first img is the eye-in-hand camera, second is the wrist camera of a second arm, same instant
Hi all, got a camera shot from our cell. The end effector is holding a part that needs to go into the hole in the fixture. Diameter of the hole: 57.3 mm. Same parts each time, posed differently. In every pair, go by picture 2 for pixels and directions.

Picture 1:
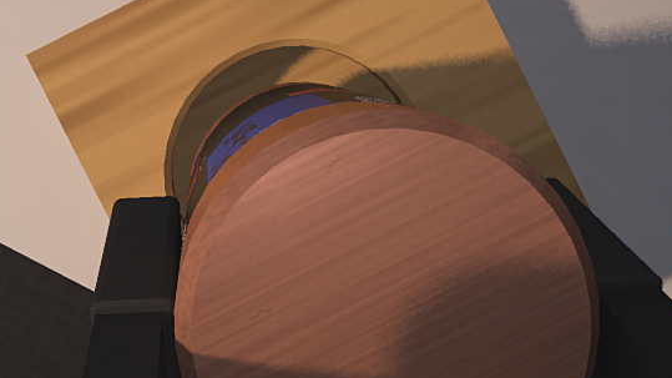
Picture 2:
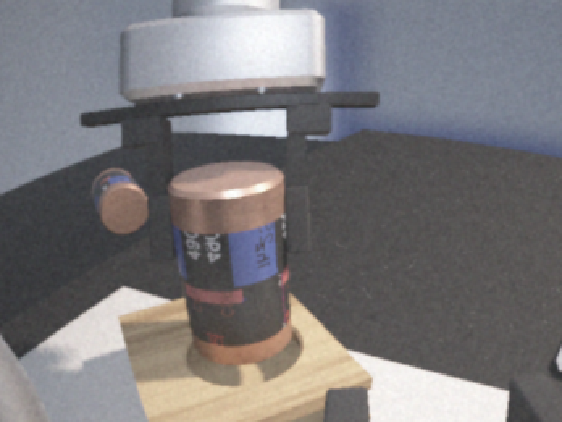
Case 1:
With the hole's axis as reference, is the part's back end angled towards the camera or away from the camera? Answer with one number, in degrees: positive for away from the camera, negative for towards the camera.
0
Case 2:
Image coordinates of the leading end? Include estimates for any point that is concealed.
(242, 337)
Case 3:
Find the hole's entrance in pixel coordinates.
(242, 346)
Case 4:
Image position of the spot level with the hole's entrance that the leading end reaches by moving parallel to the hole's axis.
(243, 341)

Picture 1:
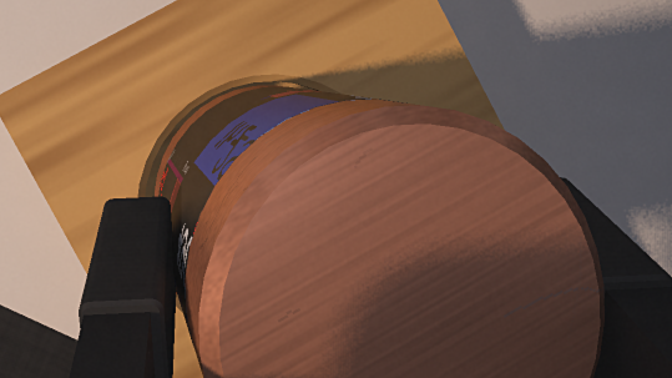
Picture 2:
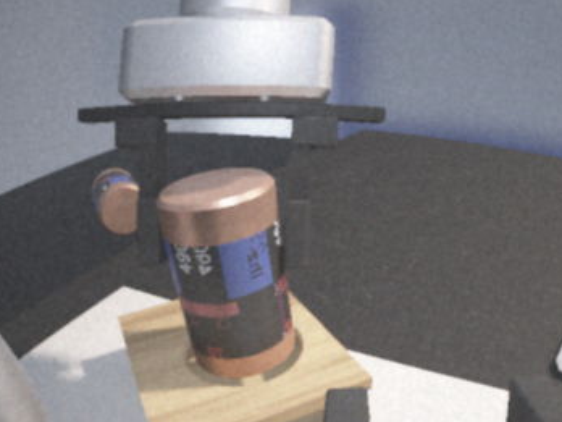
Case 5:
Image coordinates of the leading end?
(245, 347)
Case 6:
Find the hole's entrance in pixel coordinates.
(242, 346)
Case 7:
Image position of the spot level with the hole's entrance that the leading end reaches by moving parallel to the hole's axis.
(245, 350)

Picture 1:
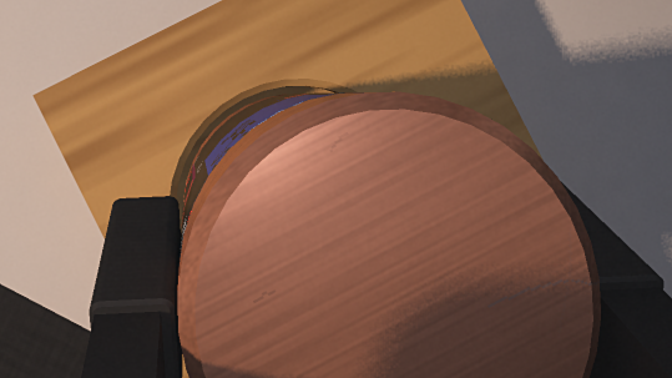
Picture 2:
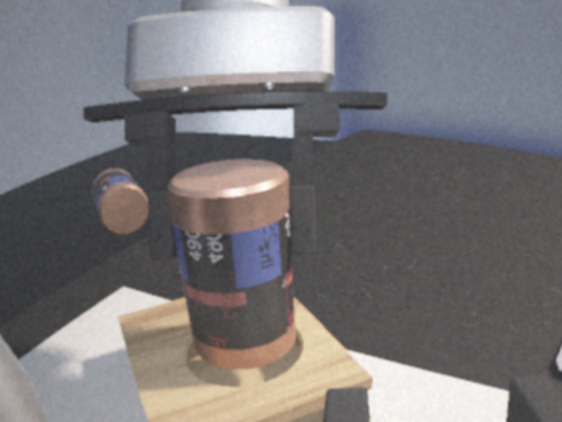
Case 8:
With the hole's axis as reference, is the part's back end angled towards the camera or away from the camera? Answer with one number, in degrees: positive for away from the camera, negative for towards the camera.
0
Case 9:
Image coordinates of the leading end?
(245, 340)
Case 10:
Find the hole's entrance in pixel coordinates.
(242, 346)
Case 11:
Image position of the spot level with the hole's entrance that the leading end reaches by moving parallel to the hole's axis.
(246, 349)

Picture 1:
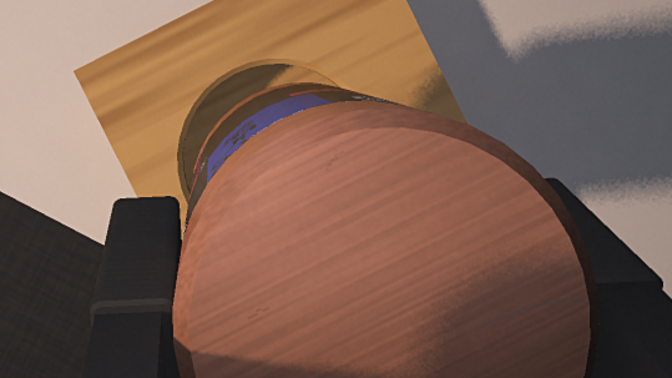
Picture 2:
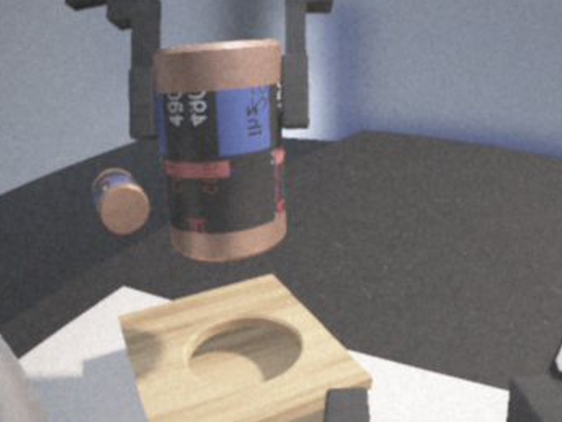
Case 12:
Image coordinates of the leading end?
(229, 237)
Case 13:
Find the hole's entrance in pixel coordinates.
(242, 346)
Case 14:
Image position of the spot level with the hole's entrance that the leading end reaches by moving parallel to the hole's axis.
(242, 347)

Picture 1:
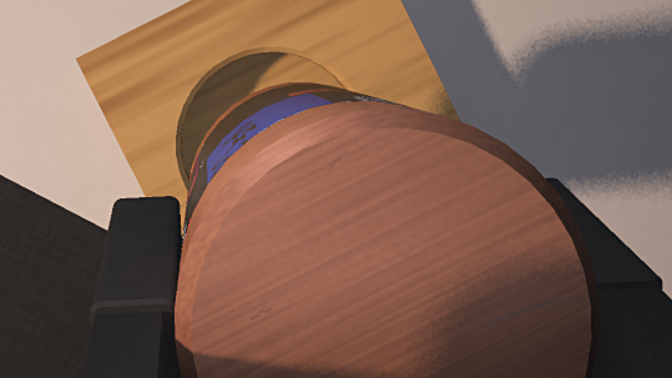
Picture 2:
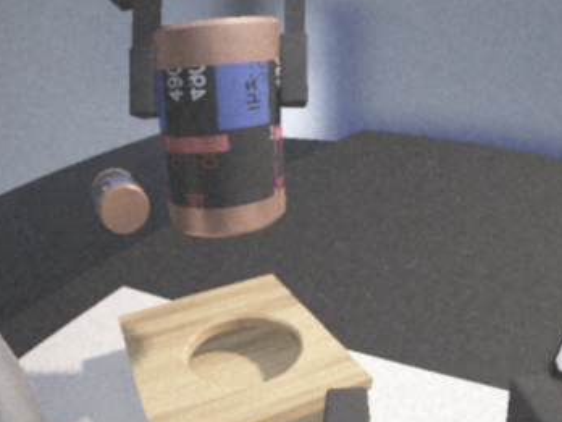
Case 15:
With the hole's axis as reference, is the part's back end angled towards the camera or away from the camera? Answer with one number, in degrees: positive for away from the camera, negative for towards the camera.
0
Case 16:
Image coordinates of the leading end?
(228, 215)
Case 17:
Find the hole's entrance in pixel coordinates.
(242, 346)
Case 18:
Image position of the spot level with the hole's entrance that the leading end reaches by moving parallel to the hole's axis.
(243, 343)

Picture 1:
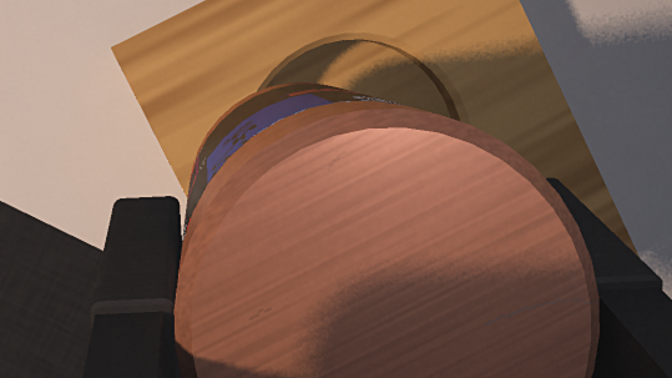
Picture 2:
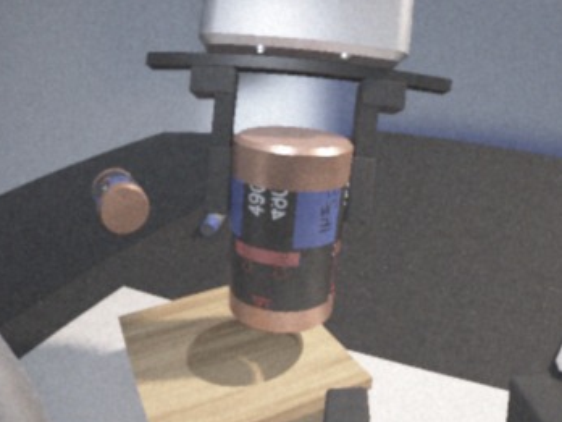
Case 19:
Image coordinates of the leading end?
(279, 306)
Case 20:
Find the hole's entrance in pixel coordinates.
(242, 346)
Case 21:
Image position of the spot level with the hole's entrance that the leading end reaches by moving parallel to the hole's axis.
(282, 338)
